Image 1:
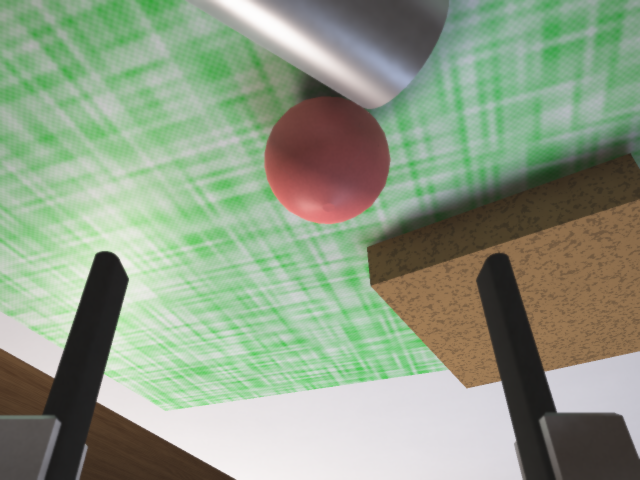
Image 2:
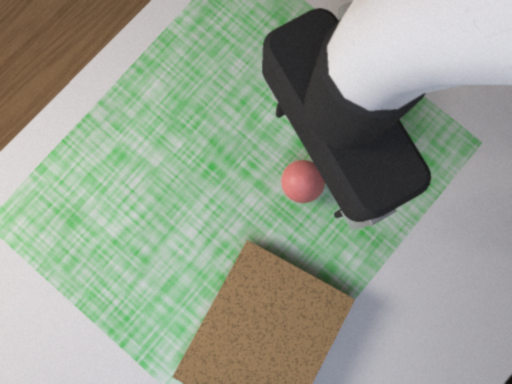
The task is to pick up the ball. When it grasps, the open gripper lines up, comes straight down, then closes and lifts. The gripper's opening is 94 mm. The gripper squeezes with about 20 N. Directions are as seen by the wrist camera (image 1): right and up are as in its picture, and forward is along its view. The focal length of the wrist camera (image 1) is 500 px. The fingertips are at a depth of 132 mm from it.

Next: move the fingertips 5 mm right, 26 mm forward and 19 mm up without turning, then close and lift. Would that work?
No.
